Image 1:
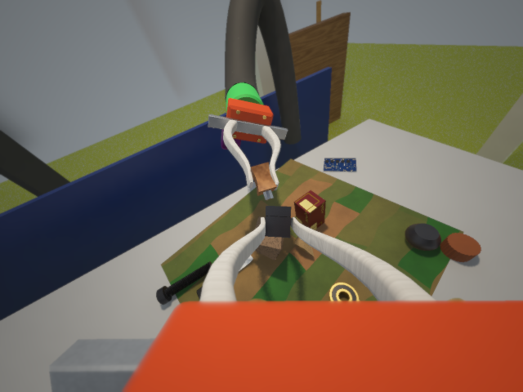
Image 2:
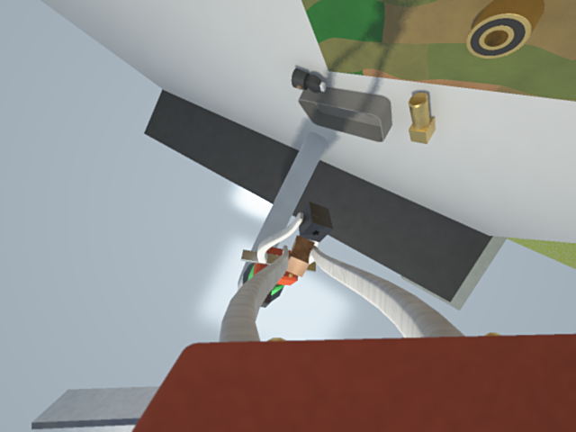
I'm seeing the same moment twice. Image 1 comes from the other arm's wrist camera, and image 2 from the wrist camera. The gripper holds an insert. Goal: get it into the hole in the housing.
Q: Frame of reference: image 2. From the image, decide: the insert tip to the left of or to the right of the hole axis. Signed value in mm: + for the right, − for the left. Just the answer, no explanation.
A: -9.5
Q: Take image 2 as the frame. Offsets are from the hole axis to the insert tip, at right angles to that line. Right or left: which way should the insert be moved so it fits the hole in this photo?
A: right
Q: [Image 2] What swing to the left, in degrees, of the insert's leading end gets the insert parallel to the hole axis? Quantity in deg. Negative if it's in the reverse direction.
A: 17
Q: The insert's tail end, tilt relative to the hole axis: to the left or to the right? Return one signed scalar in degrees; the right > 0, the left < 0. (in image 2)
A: -17
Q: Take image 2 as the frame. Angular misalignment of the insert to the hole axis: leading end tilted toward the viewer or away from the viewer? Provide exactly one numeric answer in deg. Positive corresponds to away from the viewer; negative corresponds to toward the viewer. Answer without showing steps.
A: 12
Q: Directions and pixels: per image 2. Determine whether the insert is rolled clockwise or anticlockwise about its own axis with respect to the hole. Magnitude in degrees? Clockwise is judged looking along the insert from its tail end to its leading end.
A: Unclear from this view: somewhere between 2° clockwise and 43° anticlockwise. I'd look again from closer, or from another side.
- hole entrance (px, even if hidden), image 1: x=279, y=206
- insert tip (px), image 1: x=269, y=199
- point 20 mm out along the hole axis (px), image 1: x=279, y=183
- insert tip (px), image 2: x=305, y=239
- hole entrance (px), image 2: x=316, y=233
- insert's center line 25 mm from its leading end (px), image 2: x=296, y=263
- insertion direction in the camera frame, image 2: [-0.03, -0.73, 0.68]
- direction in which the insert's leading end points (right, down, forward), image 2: [0.30, -0.59, 0.75]
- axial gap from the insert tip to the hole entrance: 5.7 mm
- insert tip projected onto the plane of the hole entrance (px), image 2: x=304, y=234
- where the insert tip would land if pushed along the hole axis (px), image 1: x=269, y=206
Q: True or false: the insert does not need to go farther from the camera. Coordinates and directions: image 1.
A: False
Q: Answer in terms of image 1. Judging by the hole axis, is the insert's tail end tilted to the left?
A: yes
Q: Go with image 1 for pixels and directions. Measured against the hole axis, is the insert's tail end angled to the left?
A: yes
